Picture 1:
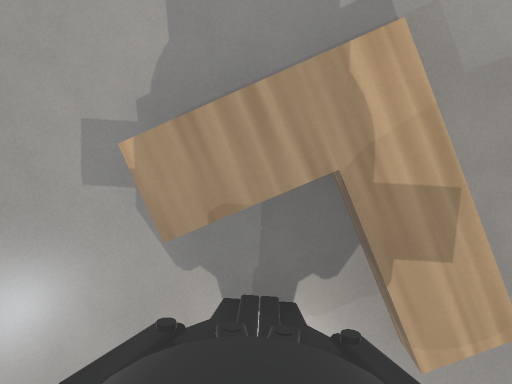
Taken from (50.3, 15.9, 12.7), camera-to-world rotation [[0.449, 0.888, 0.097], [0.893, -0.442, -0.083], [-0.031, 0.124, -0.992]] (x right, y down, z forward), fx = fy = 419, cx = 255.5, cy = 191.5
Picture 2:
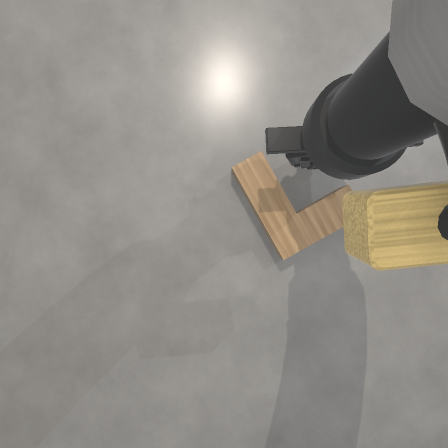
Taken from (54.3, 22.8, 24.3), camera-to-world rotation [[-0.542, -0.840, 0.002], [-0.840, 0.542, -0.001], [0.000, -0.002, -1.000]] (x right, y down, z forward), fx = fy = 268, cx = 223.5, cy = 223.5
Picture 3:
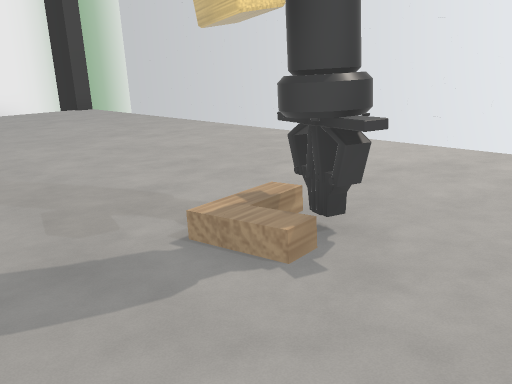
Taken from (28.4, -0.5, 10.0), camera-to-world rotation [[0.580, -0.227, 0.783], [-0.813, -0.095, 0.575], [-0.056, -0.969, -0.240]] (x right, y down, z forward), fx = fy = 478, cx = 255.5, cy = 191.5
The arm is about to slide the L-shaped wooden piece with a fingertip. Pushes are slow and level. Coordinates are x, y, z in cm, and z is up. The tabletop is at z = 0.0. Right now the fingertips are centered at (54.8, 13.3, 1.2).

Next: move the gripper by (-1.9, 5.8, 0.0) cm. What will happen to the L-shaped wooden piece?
It slides, and turns counterclockwise by about 35° (seen from above).

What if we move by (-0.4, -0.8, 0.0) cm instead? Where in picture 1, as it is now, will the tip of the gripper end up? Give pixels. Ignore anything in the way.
(227, 324)
